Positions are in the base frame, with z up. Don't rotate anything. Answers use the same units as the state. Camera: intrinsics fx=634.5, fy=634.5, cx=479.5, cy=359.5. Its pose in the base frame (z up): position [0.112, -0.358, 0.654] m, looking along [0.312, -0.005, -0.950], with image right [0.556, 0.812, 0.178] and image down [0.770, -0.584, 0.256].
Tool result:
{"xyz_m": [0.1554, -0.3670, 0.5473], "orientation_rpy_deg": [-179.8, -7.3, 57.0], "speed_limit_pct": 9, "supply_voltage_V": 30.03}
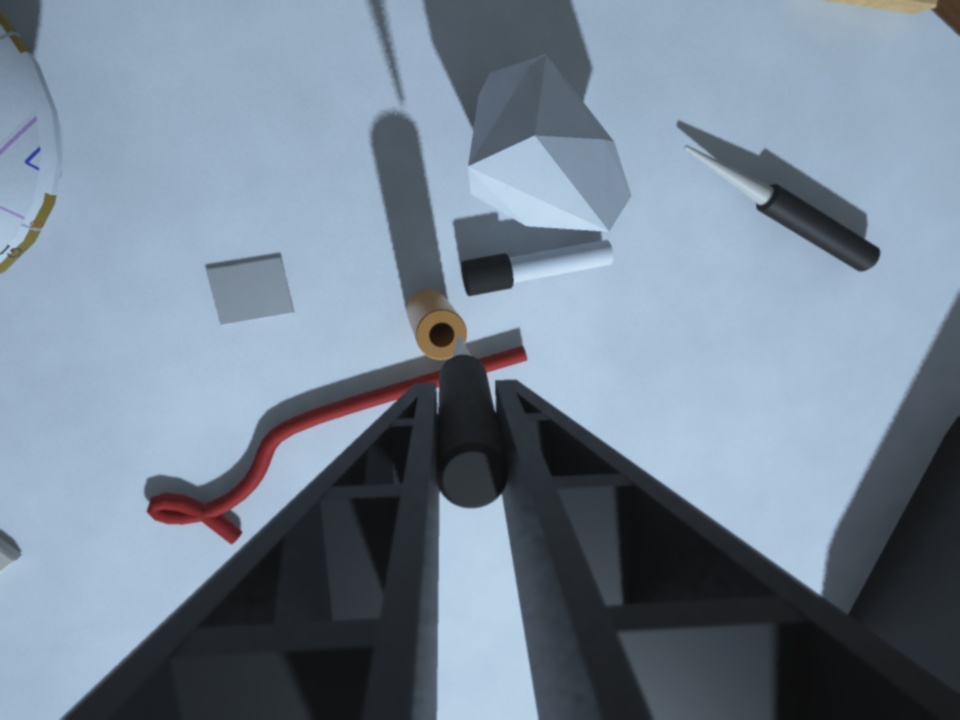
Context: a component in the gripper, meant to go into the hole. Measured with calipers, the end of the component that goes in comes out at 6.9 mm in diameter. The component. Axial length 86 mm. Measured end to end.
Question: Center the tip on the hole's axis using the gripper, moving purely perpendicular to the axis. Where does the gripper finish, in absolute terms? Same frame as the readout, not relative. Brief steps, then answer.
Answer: Now at [0.1554, -0.3670, 0.5473]
Move by [-0.0022, -0.0036, 0.0000]
x: 0.1554 - 0.0022 = 0.1532
y: -0.3670 - 0.0036 = -0.3706
z: 0.5473 + 0.0000 = 0.5473
Answer: [0.1532, -0.3706, 0.5473]
